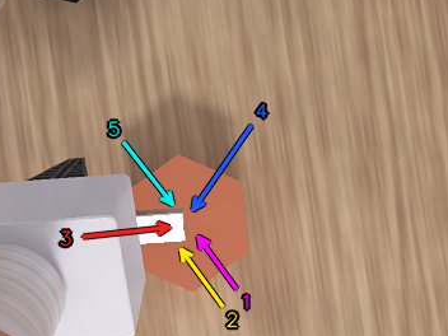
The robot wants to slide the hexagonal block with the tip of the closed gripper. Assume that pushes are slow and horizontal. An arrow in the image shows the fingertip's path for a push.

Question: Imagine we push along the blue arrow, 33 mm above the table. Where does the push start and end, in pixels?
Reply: From (250, 126) to (193, 209)

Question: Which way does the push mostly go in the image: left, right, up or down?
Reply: down

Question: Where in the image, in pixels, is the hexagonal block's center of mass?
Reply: (187, 223)

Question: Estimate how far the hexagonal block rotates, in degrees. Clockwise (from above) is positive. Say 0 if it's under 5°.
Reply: 0
